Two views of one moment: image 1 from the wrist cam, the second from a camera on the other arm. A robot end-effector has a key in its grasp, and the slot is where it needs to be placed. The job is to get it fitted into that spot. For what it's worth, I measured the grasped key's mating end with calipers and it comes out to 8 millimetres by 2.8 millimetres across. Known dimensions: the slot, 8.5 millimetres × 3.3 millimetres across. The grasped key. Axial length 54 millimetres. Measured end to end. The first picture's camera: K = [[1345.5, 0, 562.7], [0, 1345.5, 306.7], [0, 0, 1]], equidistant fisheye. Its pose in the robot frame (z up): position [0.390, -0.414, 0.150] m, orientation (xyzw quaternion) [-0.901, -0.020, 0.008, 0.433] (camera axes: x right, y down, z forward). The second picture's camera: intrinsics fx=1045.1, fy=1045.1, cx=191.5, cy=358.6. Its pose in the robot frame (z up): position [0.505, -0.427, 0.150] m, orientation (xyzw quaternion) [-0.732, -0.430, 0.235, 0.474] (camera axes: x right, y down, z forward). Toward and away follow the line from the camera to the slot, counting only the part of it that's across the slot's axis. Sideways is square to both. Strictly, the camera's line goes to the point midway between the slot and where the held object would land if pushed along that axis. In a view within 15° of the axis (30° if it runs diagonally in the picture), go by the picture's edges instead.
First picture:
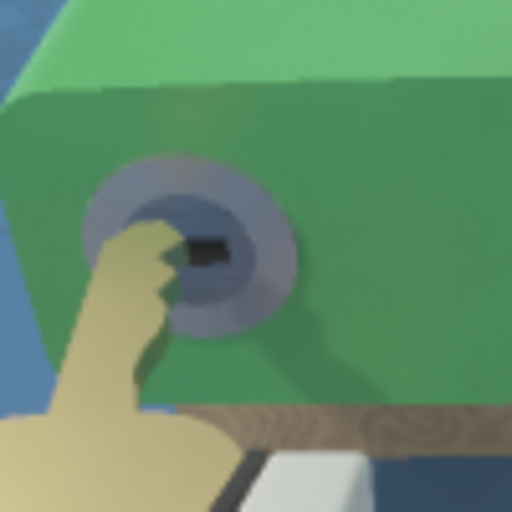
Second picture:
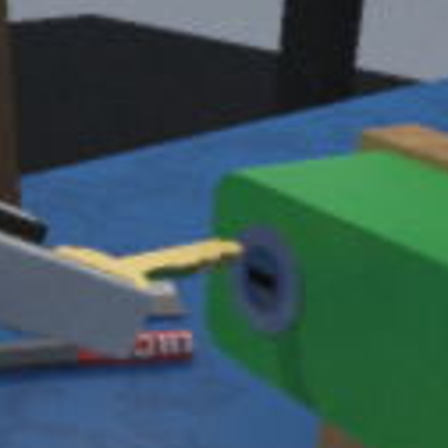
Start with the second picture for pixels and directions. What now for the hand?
Swing the key's tail end 2° further from the camera, pivoting on its tip. Shift the key 6.5 mm toward the bottom of the picture and 2.1 mm further from the camera. Then push it straight in.
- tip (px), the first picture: (153, 233)
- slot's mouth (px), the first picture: (188, 251)
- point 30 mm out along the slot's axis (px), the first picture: (121, 464)
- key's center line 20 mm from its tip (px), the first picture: (112, 374)
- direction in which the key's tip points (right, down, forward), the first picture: [-0.06, -0.62, 0.78]
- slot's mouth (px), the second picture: (262, 279)
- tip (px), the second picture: (237, 250)
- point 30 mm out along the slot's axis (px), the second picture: (136, 306)
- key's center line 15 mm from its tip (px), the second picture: (175, 264)
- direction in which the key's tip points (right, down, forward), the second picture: [0.79, -0.22, 0.57]
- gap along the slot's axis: 6.3 mm
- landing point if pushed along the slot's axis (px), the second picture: (262, 246)
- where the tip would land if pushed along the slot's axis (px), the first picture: (167, 196)
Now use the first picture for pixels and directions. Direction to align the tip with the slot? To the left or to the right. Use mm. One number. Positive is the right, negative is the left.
+3.8
